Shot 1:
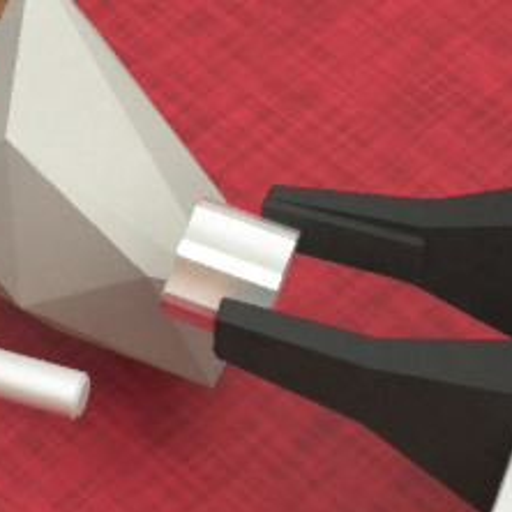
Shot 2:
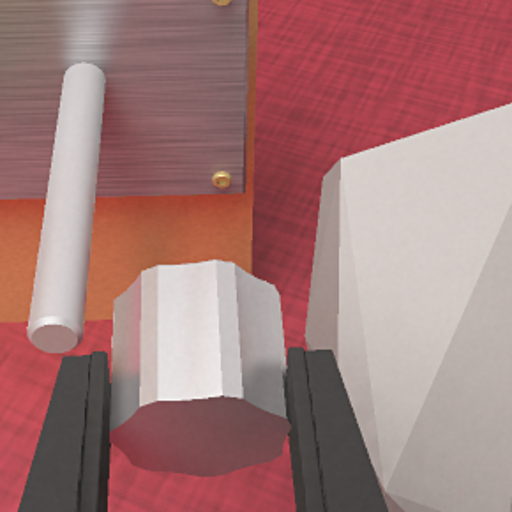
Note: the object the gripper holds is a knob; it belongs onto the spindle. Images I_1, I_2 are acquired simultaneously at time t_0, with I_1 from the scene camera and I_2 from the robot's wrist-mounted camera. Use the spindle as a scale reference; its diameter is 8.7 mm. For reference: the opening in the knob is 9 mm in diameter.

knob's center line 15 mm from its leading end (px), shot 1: [259, 282]
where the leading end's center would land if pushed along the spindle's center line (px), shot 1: [123, 238]
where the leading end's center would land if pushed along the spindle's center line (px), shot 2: [195, 247]
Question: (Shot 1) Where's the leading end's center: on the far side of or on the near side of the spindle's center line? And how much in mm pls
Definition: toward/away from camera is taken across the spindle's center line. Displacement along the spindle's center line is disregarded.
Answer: near side, 2 mm
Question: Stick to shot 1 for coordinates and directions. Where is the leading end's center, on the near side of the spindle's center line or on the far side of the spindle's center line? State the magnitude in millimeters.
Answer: near side, 2 mm
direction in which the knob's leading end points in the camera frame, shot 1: [-0.93, -0.35, 0.07]
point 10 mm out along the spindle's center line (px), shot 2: [48, 393]
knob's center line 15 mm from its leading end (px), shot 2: [200, 410]
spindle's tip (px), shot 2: [54, 338]
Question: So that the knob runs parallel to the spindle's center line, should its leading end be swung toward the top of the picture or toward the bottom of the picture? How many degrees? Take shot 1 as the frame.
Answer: down, 5°
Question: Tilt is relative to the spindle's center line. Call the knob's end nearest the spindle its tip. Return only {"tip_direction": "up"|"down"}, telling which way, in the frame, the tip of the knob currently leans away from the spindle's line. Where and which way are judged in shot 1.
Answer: {"tip_direction": "up"}
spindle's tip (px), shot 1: [83, 397]
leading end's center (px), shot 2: [197, 305]
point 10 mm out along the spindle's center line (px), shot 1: [135, 411]
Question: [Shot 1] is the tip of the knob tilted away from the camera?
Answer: no
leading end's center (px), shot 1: [180, 253]
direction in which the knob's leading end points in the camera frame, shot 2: [-0.02, -0.73, 0.68]
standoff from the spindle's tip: 11 mm
